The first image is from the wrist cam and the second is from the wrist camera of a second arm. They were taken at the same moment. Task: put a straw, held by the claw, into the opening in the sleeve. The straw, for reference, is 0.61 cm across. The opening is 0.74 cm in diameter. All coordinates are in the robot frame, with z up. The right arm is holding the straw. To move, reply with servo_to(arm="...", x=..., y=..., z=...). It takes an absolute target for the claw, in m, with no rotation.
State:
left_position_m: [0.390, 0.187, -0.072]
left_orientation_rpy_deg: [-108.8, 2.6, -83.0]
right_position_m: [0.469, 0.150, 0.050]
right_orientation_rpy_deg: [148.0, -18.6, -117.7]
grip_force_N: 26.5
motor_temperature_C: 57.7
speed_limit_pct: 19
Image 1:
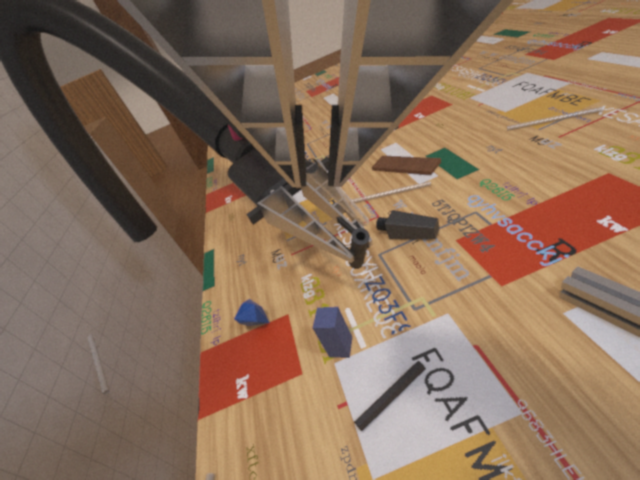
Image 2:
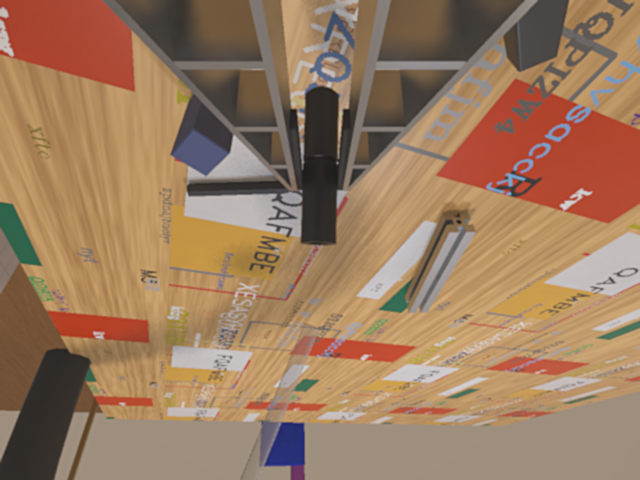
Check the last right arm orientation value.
[148.0, -18.6, -117.7]
